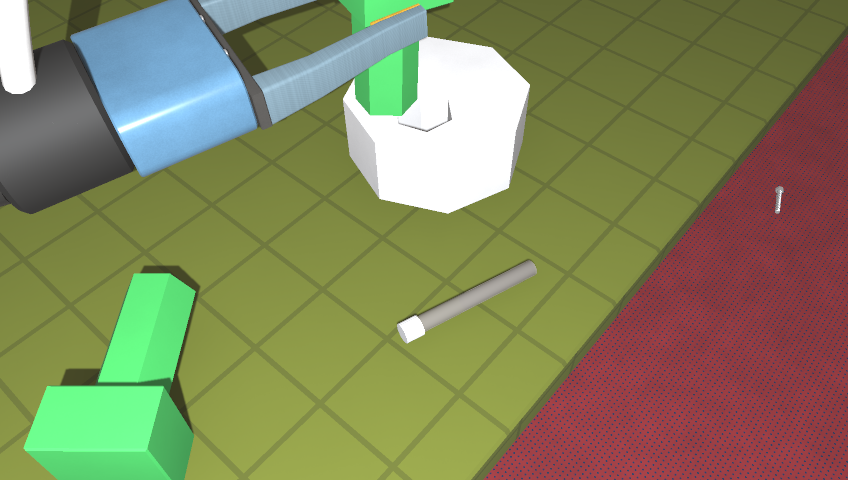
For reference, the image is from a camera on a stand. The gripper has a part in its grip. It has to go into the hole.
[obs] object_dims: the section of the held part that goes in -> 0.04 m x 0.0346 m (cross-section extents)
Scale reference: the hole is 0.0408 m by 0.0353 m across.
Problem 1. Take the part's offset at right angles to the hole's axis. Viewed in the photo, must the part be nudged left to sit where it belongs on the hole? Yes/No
No
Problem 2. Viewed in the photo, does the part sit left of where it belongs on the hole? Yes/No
Yes
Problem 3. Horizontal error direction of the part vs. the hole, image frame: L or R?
L
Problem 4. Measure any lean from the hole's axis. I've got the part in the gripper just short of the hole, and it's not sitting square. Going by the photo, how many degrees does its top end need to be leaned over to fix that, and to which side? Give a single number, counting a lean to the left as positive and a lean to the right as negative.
2.4°
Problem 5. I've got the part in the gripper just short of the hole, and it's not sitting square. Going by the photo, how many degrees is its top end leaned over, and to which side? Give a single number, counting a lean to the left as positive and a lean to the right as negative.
-2.4°
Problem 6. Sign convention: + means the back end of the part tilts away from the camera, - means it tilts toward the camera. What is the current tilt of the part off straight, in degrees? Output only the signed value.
+2.5
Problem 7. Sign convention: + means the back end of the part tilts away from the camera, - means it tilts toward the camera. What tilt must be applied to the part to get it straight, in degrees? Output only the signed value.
-2.5
